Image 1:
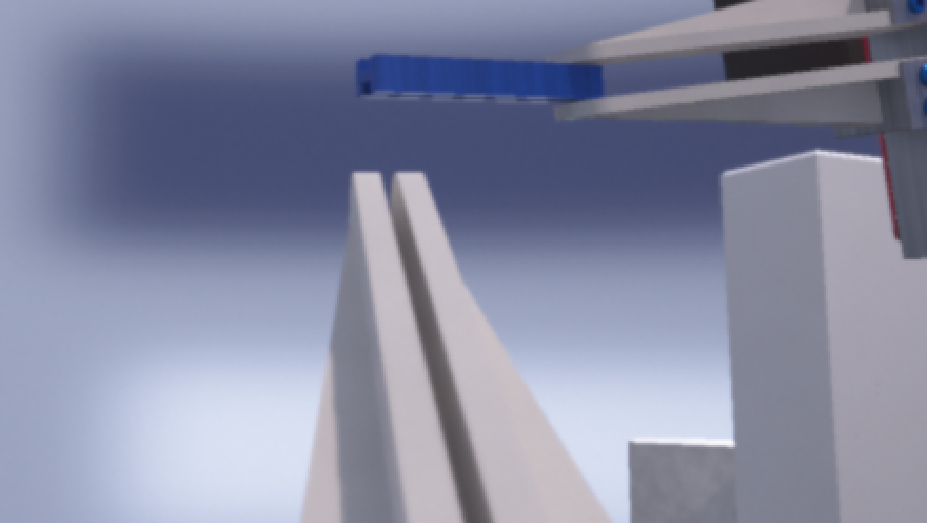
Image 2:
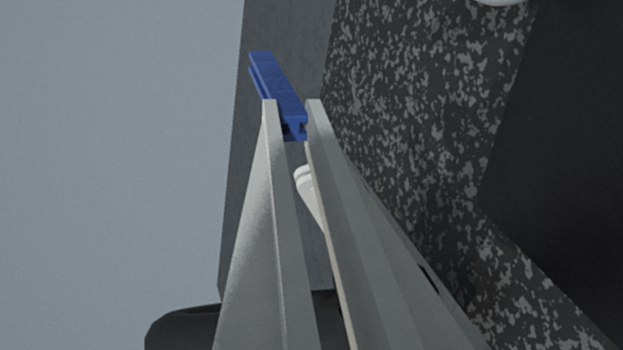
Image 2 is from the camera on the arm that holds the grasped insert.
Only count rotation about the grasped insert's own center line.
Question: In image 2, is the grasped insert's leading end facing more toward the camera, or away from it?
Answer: Away
